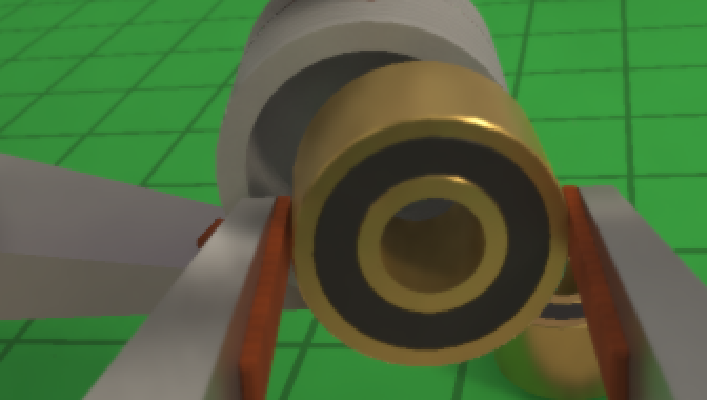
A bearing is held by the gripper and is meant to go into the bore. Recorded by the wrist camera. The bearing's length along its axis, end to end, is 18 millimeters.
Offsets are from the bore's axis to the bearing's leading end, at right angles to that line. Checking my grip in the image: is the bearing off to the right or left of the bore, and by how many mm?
Right, 7 mm
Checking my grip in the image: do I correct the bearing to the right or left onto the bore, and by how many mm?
Left, 7 mm
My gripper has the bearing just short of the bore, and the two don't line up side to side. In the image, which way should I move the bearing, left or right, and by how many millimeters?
Left, 7 mm
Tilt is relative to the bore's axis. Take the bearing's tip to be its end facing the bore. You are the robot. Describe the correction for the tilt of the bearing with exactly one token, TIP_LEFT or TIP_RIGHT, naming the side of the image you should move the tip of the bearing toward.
TIP_RIGHT
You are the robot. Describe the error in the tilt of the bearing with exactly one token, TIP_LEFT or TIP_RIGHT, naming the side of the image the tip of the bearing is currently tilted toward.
TIP_LEFT
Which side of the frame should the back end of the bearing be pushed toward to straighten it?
Left
